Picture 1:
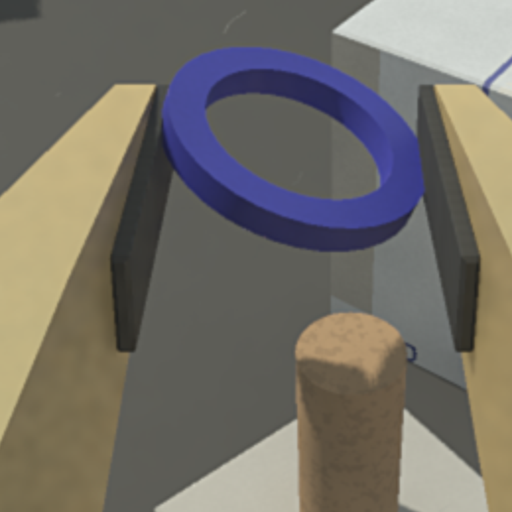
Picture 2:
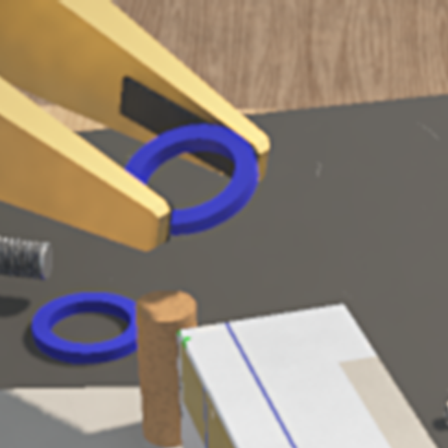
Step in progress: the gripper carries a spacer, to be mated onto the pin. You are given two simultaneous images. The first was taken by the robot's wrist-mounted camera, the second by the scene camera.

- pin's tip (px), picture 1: (351, 352)
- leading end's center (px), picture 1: (289, 155)
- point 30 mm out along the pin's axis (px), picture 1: (354, 186)
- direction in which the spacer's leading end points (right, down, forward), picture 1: [-0.33, 0.76, 0.56]
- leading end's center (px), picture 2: (191, 186)
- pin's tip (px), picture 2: (165, 305)
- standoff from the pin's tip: 32.2 mm
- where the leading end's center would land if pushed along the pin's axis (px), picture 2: (196, 297)
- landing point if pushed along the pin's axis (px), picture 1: (293, 333)
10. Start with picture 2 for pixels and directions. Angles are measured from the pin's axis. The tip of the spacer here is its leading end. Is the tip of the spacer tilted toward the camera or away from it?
away
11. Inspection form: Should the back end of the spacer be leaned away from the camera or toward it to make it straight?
The back end should be leaned 15° away from the camera.
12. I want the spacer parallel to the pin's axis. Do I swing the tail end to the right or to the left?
right
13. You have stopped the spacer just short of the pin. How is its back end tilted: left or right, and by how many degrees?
Left, 14°
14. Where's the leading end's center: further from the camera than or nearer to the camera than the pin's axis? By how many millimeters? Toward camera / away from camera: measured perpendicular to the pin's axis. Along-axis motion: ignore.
3.9 mm further
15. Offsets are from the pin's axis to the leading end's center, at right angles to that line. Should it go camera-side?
Yes.
